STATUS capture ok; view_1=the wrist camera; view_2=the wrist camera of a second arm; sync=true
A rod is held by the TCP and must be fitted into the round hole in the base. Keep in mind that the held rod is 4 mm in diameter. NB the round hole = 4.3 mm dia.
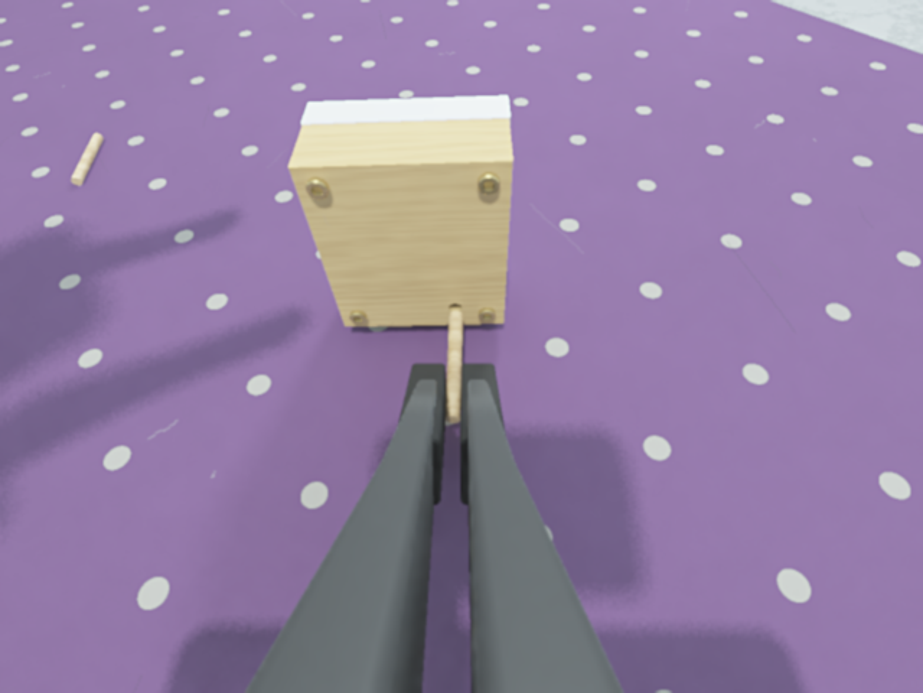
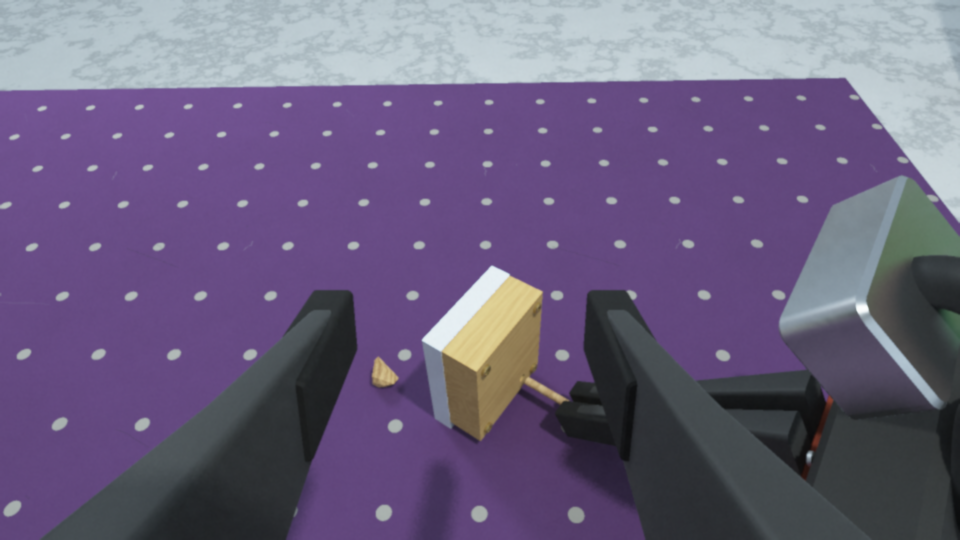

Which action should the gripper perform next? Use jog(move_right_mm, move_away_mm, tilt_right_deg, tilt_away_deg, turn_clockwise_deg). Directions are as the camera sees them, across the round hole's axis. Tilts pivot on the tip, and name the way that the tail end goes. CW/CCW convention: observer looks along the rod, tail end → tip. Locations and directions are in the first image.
jog(-0.3, -0.4, 1, 0, 0)
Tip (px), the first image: (456, 315)
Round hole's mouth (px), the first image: (455, 307)
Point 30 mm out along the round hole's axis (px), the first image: (454, 389)
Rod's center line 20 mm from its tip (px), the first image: (454, 368)
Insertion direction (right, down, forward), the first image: [0.00, -0.81, 0.59]
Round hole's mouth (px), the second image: (522, 377)
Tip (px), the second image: (526, 380)
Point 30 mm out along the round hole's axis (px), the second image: (574, 407)
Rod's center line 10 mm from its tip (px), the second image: (543, 390)
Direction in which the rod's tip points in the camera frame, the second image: [-0.81, -0.41, 0.43]
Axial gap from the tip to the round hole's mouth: 2.7 mm
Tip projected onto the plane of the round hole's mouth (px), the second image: (522, 378)
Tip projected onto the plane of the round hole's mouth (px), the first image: (456, 308)
